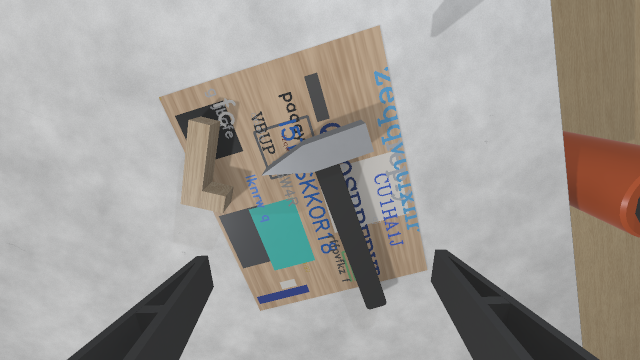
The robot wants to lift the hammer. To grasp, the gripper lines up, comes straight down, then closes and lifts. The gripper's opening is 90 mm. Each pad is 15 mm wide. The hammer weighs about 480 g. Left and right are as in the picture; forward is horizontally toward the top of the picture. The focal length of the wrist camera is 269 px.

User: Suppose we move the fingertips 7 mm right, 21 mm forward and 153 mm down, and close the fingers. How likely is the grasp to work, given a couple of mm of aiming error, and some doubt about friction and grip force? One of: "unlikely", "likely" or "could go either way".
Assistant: could go either way
